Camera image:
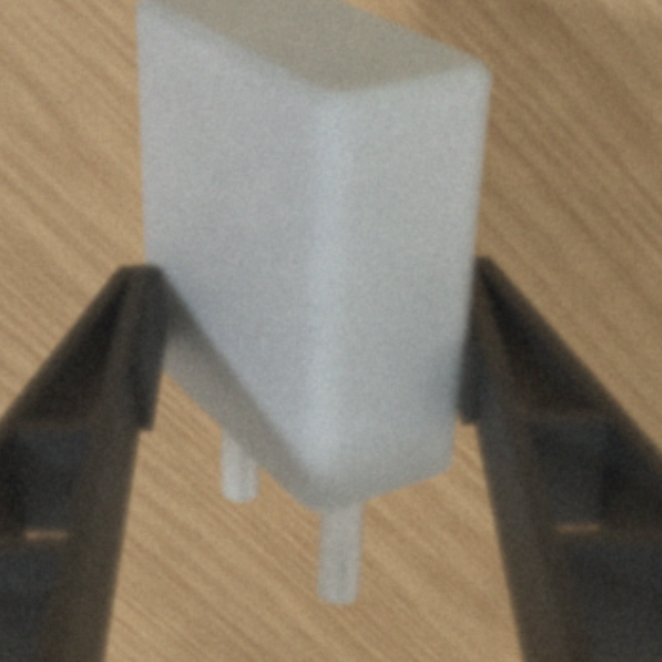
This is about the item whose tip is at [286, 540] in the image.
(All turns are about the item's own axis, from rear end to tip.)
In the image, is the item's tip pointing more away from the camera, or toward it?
Away

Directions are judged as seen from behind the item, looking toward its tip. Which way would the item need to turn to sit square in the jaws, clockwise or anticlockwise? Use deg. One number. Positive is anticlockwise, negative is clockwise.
-31

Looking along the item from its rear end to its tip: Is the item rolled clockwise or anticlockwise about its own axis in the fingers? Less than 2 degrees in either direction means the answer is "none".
Anticlockwise

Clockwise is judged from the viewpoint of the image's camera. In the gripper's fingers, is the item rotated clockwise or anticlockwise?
Anticlockwise
